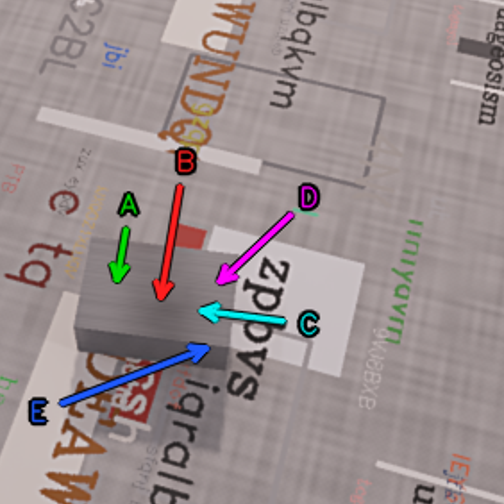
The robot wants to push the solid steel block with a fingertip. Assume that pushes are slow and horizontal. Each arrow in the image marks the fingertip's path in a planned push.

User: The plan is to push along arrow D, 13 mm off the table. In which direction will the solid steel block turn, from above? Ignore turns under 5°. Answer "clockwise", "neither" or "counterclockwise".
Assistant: clockwise
